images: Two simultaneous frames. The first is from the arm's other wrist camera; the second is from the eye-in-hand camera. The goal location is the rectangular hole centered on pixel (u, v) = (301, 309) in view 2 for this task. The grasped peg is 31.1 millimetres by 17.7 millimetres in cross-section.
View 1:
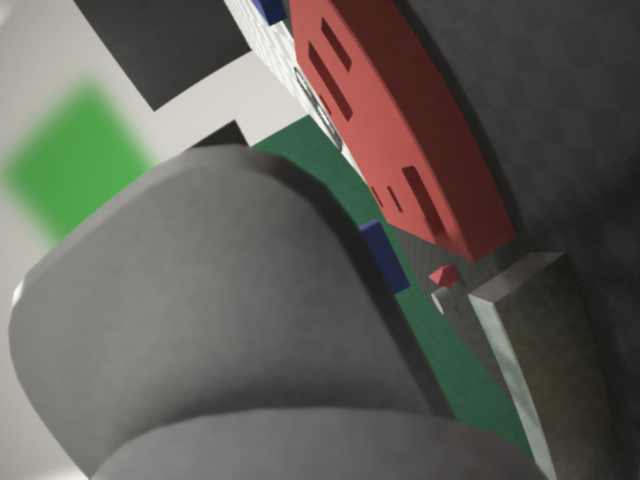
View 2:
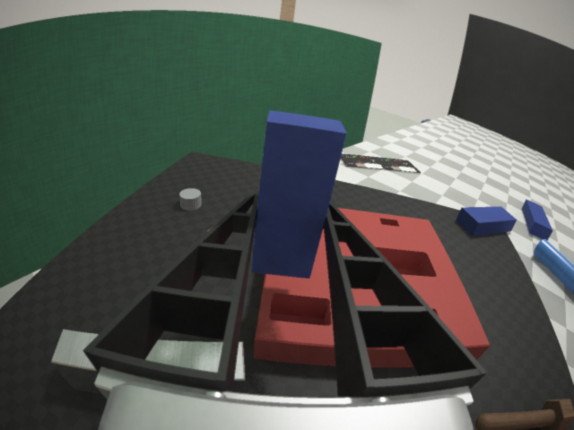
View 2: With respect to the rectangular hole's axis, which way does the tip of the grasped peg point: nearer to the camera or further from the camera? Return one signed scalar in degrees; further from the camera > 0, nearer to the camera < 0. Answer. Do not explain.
0.7
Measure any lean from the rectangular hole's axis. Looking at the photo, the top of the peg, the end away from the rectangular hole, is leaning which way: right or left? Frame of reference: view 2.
right
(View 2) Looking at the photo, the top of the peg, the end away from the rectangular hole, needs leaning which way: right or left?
left
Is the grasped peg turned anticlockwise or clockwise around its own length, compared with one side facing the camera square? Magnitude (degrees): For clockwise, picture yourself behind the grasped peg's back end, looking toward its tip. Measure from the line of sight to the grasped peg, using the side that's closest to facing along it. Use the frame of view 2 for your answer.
5.3° anticlockwise
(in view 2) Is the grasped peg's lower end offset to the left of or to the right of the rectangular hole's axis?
left
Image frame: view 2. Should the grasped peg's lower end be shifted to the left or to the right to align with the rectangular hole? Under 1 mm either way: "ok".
right
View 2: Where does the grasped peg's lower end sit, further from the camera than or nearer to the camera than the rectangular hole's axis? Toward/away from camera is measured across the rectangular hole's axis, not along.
further
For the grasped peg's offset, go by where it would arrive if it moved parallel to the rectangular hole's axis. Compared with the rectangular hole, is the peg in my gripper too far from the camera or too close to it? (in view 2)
It's too far from the camera.
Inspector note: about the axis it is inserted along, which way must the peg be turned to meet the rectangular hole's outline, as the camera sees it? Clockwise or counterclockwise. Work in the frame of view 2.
clockwise
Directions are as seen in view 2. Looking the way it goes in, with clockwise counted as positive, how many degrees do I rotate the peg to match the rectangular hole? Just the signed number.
+2.9
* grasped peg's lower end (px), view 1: [391, 252]
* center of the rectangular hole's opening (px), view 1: [425, 204]
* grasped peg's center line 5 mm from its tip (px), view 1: [381, 257]
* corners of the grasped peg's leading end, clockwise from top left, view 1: [372, 219], [379, 221], [411, 286], [401, 278]
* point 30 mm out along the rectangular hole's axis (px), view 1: [361, 240]
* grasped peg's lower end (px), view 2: [281, 264]
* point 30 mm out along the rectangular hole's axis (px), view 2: [309, 270]
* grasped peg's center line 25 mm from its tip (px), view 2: [287, 227]
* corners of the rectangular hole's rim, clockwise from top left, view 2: [272, 292], [329, 298], [331, 326], [269, 319]
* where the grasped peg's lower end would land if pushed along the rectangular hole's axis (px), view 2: [277, 289]
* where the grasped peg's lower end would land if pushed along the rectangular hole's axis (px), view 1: [429, 230]
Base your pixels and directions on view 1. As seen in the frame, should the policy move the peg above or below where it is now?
Above
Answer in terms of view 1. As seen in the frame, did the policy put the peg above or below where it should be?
Below
